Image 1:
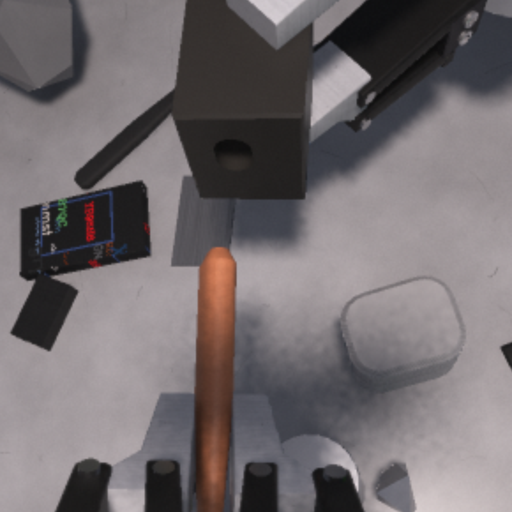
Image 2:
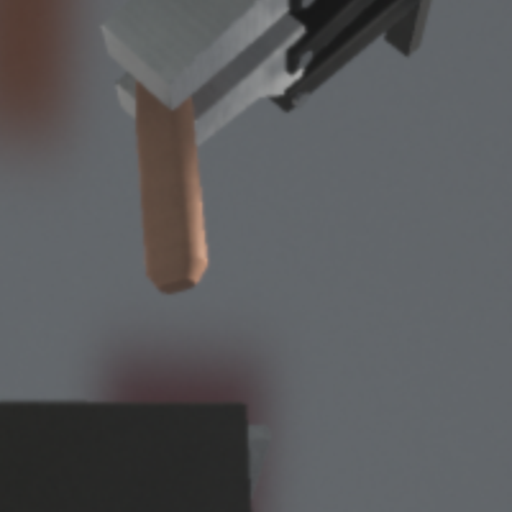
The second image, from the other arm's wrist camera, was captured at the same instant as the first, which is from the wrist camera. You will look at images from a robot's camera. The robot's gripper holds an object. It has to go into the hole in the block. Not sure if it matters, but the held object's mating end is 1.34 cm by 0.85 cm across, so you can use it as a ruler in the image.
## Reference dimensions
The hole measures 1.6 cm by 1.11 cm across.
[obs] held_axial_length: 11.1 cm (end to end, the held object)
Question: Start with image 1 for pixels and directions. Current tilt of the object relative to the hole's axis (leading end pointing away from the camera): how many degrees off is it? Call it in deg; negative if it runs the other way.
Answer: -3
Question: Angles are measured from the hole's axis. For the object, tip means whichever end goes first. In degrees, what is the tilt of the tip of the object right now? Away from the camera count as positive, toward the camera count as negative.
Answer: -3°
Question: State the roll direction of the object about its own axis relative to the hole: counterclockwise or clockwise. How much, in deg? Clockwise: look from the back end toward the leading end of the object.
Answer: 28° clockwise
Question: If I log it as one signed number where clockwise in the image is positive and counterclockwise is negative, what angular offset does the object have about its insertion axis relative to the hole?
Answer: 28°
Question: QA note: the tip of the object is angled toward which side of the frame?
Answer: Left
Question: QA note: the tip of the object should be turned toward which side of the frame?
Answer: Right
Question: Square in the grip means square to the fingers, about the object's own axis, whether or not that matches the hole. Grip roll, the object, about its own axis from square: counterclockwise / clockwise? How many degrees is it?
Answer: 19° clockwise
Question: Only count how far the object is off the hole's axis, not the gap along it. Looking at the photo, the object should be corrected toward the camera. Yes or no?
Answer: No
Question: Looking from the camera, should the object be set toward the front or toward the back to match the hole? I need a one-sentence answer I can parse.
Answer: It should be set toward the back.
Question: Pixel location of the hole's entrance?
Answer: [233, 155]
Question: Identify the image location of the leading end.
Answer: [218, 252]
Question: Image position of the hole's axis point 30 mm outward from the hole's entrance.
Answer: [224, 249]
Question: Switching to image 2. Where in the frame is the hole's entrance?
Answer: [141, 440]
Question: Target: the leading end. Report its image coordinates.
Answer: [177, 286]
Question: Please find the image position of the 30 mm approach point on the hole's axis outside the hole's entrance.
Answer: [141, 304]
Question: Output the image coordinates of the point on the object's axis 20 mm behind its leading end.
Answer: [170, 202]
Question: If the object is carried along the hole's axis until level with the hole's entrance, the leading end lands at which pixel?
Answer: [180, 440]
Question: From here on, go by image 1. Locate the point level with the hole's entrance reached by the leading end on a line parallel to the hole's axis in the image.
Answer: [229, 139]
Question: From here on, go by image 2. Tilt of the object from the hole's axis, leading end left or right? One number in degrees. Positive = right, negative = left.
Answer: 3
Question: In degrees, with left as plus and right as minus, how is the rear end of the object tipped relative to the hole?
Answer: +3°
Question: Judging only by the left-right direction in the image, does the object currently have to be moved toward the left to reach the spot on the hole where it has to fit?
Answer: Yes
